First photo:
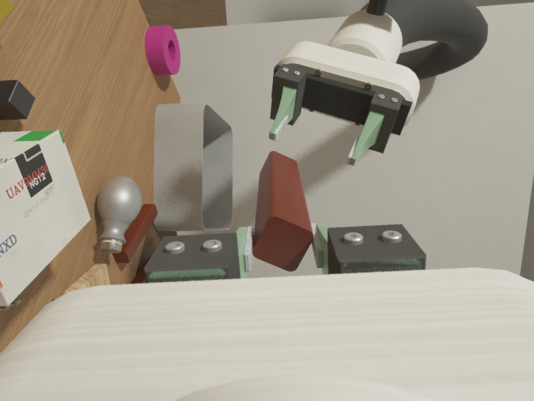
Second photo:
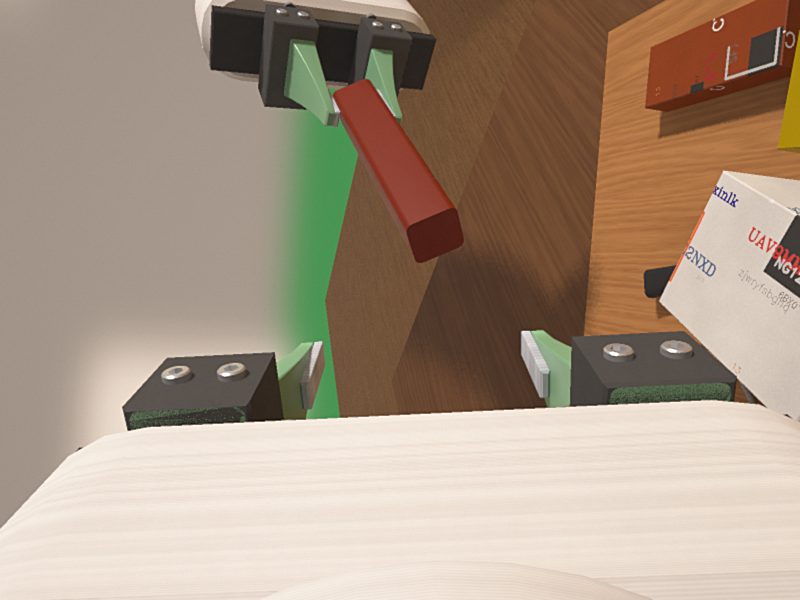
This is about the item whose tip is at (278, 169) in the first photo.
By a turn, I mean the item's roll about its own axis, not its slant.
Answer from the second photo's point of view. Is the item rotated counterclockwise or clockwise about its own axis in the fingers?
counterclockwise
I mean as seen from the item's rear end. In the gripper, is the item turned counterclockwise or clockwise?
clockwise
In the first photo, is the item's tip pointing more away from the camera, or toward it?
away
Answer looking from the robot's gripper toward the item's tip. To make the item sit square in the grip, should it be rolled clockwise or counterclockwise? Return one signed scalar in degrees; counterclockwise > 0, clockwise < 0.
28
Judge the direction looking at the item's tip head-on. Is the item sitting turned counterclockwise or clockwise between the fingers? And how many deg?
counterclockwise, 28 degrees
